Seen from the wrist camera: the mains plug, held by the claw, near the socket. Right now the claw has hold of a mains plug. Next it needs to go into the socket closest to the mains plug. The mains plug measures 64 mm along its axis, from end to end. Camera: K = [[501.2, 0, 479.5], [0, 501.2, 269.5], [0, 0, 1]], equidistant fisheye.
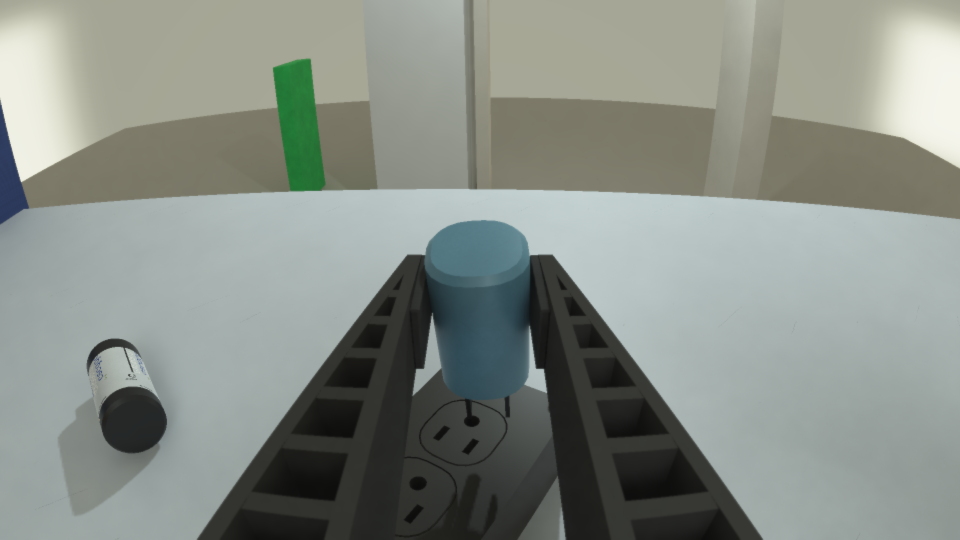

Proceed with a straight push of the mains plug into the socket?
No. Tilt the mains plug's top 3° right and 7° away from the camera, pivoting on its tip. Turn it 31° clockwise, as seen from its top. Shift the mains plug 9.3 mm left and 2.1 mm away from the camera. Then slide it straight in.
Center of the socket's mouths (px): (463, 430)
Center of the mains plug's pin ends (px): (488, 399)
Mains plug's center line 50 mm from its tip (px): (479, 287)
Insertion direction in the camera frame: [0.02, 0.87, 0.50]
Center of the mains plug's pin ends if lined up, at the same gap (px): (461, 396)
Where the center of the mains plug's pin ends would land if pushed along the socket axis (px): (488, 434)
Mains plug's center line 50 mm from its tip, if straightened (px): (487, 275)
